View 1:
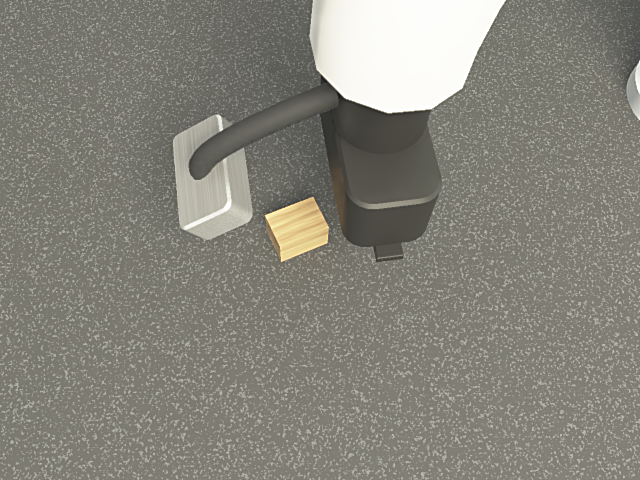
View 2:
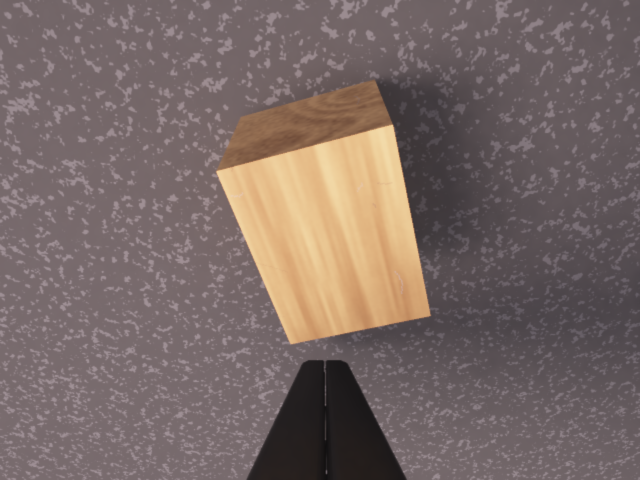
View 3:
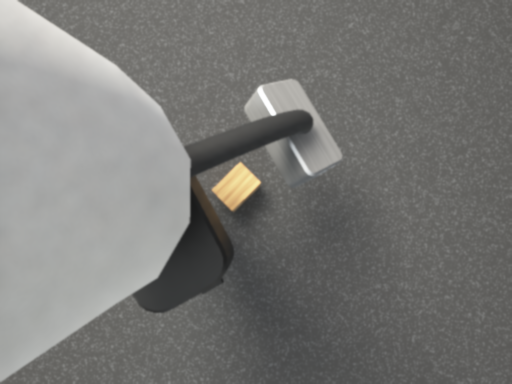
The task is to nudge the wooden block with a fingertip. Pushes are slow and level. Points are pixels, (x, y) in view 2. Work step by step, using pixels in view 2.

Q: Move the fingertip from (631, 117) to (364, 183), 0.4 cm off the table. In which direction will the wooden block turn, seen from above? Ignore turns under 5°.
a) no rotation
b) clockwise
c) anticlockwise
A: Center of mass: (332, 212)
The line of the push goes through the center of mass.
That leaves almost no lever to turn it.
Answer: a
